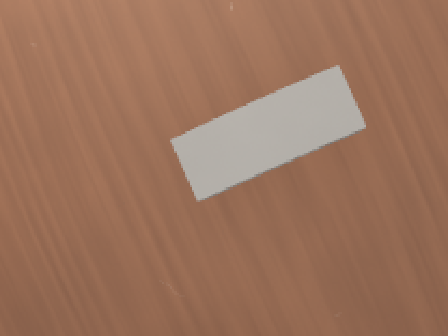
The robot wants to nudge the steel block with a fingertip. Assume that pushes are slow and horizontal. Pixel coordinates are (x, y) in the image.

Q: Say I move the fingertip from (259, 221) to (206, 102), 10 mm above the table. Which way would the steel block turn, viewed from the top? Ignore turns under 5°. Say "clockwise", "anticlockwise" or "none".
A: clockwise
